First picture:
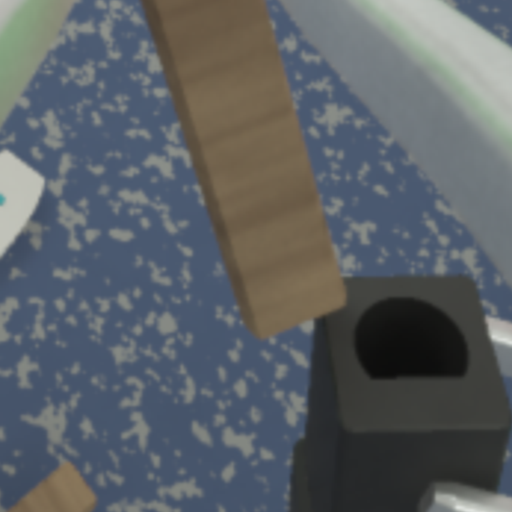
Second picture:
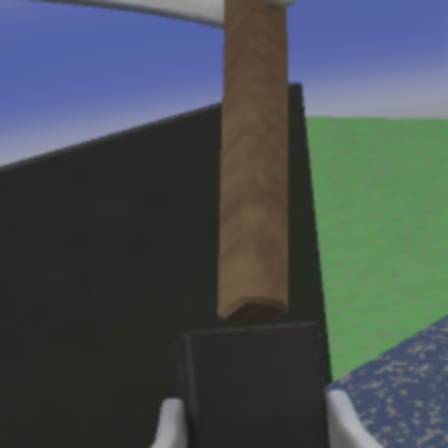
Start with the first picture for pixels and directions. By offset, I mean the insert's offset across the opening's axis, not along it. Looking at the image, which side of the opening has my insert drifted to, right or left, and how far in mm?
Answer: Left, 14.7 mm
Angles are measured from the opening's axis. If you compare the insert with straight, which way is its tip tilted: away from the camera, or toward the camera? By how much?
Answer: Toward the camera, 4 degrees
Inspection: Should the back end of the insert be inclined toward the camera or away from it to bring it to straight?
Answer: The back end should be inclined 4° toward the camera.
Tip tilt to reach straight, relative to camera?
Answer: 4° away from the camera.
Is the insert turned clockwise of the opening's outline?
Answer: No.
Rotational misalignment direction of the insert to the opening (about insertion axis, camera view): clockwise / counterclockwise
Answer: counterclockwise
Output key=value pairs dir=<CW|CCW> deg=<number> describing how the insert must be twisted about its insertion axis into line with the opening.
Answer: dir=CW deg=14
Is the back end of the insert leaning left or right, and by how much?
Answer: Left, 16°
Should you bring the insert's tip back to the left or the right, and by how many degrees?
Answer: The left, 16°
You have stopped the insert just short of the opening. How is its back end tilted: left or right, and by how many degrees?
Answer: Left, 16°
